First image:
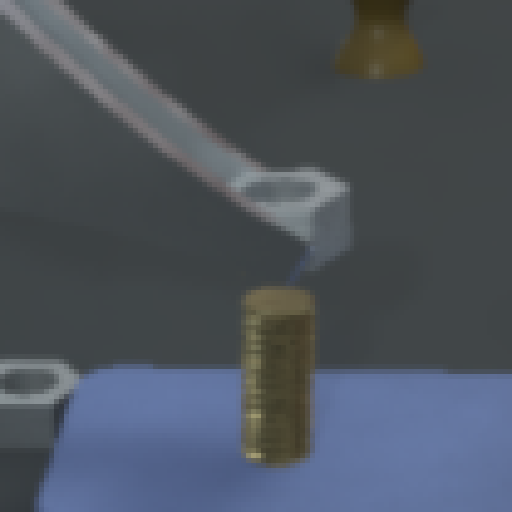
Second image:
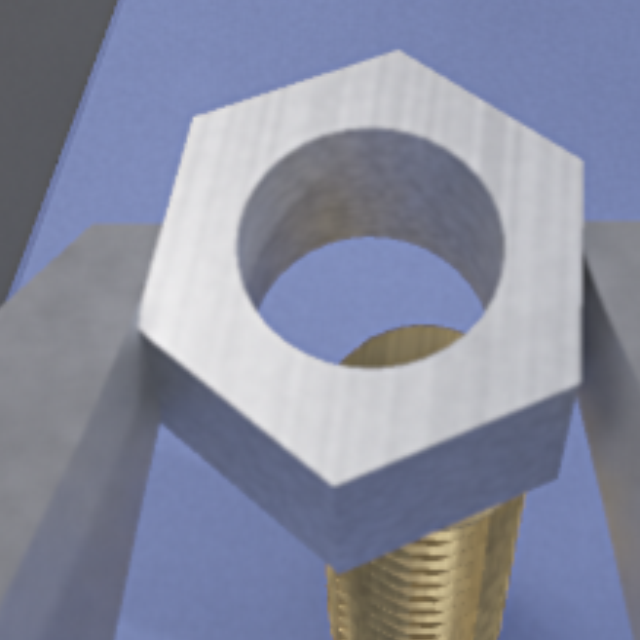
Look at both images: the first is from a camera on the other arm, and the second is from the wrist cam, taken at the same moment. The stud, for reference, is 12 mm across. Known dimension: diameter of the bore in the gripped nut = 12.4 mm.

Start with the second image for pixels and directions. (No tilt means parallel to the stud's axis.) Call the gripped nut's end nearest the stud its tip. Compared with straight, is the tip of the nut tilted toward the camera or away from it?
The tip is tilted 2.2° away from the camera.

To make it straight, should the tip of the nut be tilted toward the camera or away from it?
The tip should be tilted 2.2° toward the camera.

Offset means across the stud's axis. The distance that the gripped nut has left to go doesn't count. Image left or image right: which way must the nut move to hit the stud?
Image right

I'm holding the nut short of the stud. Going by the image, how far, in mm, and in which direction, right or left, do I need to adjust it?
3.1 mm, right

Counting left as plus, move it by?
-3.1 mm
